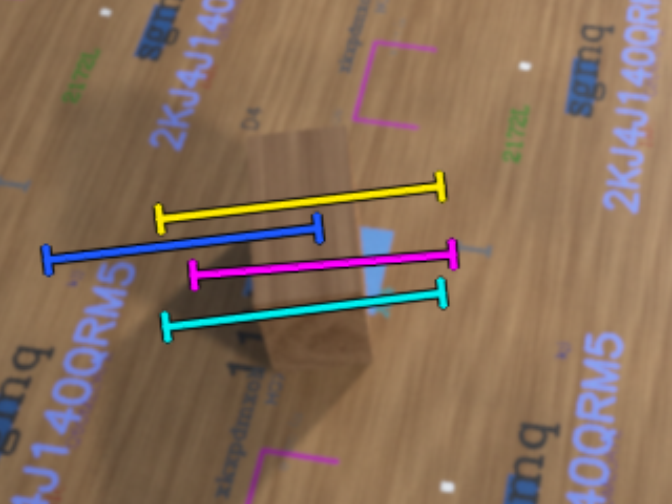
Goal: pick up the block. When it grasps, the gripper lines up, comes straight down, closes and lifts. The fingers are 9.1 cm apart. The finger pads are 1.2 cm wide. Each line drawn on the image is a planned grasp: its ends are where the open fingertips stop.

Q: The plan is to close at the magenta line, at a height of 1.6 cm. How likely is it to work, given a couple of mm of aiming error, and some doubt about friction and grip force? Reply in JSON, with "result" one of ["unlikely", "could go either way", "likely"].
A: {"result": "likely"}
